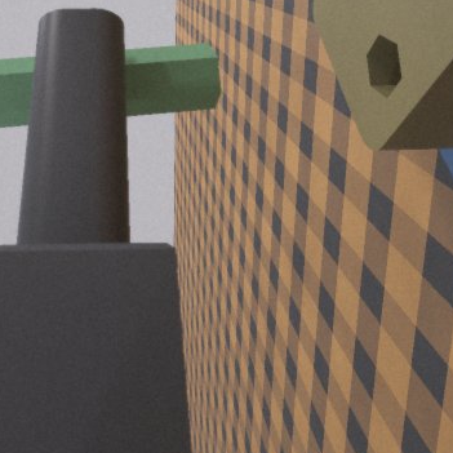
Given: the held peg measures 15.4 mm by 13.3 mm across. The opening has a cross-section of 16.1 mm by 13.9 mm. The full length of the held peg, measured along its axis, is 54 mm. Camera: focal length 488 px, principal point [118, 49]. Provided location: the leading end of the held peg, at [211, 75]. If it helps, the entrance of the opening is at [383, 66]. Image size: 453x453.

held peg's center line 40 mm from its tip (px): [38, 90]
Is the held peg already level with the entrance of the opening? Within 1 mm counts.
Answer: no
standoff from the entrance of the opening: 43 mm
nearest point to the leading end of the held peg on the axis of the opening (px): [207, 69]
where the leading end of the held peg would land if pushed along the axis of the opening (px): [396, 72]
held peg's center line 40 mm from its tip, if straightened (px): [39, 79]
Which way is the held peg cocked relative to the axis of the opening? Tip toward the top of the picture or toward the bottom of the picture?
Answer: up
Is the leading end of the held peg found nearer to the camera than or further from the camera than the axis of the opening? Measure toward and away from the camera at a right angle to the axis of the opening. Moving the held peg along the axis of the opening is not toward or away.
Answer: nearer
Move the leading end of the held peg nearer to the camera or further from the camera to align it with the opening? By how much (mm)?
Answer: further, 5 mm
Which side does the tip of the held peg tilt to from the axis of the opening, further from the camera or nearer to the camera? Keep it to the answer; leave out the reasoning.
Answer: further
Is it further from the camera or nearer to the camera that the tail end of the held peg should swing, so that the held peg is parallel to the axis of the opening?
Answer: further
